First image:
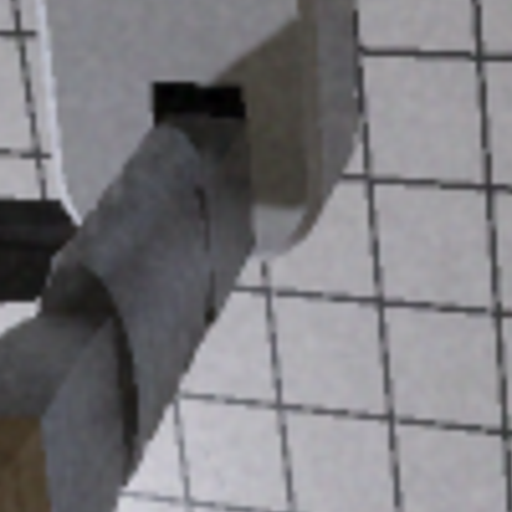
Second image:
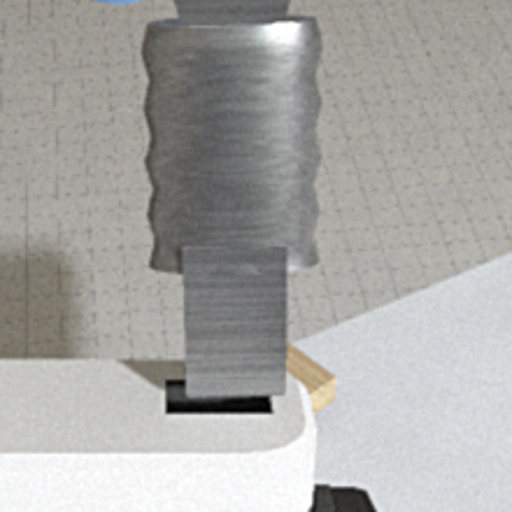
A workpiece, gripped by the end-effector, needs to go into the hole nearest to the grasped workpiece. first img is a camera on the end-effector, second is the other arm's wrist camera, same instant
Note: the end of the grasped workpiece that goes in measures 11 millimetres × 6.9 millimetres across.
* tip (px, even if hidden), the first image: [211, 178]
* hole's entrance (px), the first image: [201, 152]
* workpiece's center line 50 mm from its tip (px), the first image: [43, 455]
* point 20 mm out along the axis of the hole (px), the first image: [131, 246]
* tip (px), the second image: [234, 383]
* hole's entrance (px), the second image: [218, 396]
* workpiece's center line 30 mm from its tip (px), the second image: [232, 121]
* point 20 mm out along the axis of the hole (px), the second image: [222, 230]
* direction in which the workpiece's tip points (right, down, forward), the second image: [0.03, 0.92, 0.40]
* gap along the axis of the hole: 1.1 mm
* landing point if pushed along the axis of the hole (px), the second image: [234, 392]
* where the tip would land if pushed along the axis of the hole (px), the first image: [214, 173]

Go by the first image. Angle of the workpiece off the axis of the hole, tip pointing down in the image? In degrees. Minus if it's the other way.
2

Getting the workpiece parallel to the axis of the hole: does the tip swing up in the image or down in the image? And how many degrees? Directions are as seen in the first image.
up, 2°

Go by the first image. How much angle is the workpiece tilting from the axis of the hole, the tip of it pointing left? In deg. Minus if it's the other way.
3

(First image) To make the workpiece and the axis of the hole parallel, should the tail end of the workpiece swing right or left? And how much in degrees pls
left, 3°

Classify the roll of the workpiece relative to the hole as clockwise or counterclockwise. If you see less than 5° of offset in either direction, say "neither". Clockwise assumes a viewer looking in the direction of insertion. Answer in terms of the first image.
neither

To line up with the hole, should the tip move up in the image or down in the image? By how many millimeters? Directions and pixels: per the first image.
up, 1.9 mm

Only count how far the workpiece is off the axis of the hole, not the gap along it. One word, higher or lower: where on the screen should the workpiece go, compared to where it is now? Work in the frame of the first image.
higher

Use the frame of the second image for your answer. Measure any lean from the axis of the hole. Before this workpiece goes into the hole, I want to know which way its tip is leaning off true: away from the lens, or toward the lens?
Toward the lens

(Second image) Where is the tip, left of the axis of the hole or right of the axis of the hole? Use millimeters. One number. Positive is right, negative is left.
1.8

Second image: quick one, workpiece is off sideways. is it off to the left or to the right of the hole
to the right
